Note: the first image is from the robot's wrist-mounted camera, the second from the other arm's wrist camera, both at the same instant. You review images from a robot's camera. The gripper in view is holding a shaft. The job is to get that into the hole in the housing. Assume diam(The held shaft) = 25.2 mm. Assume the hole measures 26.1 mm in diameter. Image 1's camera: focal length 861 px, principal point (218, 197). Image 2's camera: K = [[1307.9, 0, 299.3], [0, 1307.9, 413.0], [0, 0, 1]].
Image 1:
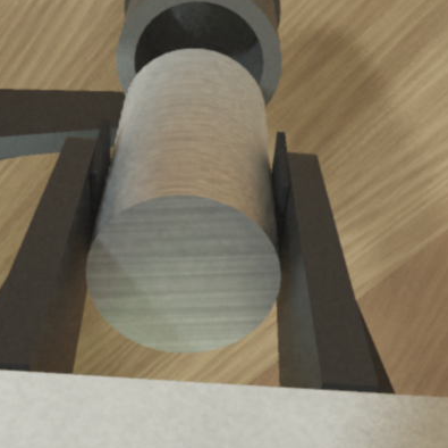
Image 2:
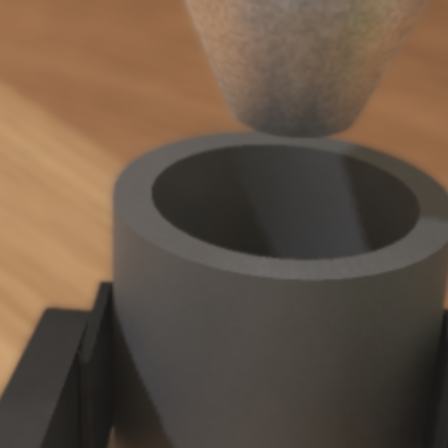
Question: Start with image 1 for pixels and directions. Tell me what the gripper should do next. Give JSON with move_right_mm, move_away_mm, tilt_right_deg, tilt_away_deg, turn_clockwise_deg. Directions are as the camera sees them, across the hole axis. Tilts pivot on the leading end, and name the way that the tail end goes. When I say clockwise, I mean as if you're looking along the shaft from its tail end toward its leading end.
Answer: {"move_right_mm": 0.2, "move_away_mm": 0.0, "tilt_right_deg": 0, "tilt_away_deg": 0, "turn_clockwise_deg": 0}
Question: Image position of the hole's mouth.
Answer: (198, 64)
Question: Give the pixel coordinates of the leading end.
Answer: (196, 81)
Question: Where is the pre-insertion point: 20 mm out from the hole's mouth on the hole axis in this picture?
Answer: (196, 106)
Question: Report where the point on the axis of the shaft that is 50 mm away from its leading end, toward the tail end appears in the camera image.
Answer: (187, 221)
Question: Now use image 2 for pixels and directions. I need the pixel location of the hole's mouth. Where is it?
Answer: (286, 197)
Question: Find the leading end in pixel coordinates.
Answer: (293, 113)
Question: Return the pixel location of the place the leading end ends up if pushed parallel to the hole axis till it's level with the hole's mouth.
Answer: (286, 198)
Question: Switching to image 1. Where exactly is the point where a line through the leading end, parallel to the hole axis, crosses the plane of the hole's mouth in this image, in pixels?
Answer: (198, 64)
